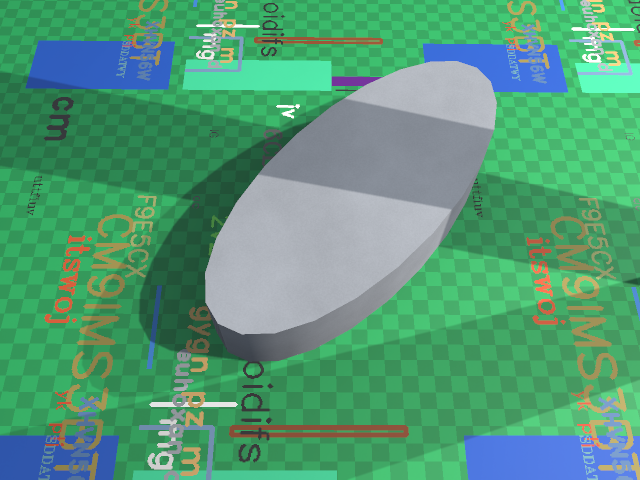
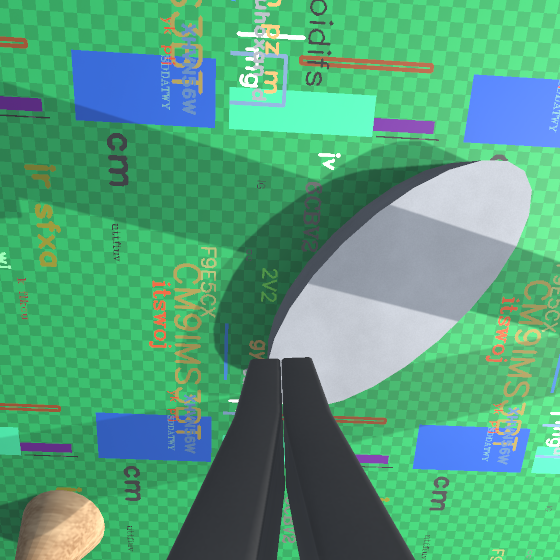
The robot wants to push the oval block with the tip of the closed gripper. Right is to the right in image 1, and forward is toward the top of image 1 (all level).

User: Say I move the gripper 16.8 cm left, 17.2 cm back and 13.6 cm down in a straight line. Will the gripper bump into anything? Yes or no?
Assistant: No
